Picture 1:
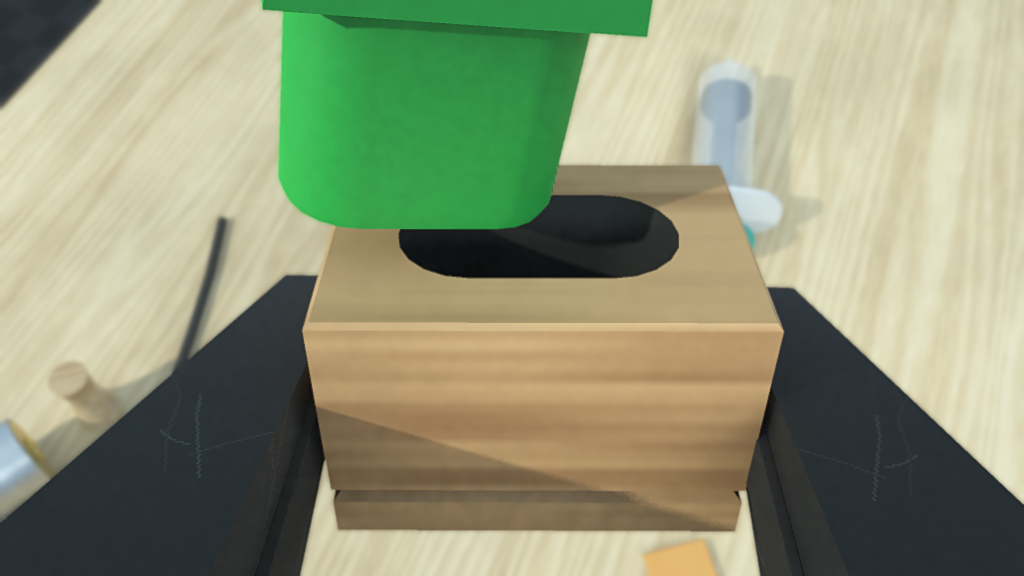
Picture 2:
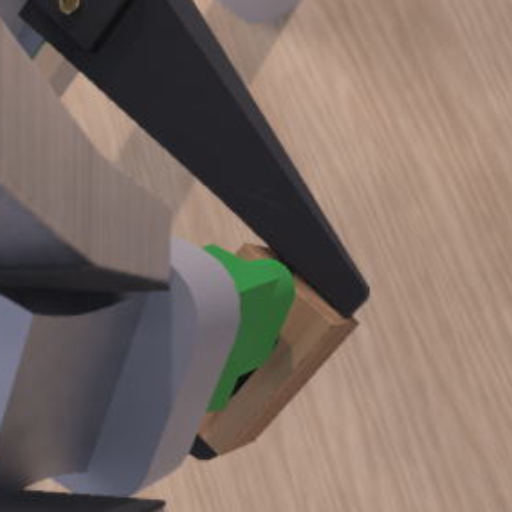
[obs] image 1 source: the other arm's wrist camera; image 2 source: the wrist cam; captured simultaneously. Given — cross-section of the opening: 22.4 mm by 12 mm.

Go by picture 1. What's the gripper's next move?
Swing the grasped piece's rear end 10 deg left, pivoting on its tip. Roll it 15 deg clockwise, as seen from its rear end. Move the grasped piece 9.4 mm right and 0.7 mm closer to the camera. Then slide it straight in.

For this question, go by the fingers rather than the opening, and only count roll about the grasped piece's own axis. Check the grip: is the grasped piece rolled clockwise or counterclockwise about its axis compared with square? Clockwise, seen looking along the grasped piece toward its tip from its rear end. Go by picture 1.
Clockwise

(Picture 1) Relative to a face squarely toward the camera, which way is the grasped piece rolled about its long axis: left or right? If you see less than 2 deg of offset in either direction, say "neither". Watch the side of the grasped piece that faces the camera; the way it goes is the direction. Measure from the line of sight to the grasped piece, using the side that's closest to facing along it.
Right
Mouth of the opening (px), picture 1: (538, 233)
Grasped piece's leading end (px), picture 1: (418, 191)
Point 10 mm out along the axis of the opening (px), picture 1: (541, 120)
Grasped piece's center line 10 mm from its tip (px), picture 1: (434, 72)
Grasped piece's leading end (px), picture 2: (258, 314)
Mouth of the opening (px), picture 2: (231, 351)
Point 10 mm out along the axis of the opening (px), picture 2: (212, 353)
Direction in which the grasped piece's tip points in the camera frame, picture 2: [0.50, -0.24, 0.83]
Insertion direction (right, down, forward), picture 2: [0.40, -0.11, 0.91]
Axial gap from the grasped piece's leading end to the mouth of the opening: 3.8 mm
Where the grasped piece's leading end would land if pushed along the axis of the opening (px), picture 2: (264, 314)
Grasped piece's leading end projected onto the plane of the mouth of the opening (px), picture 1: (420, 231)

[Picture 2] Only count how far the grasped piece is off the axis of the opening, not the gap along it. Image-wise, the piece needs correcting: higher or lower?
Lower

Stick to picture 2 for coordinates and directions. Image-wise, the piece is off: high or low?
High
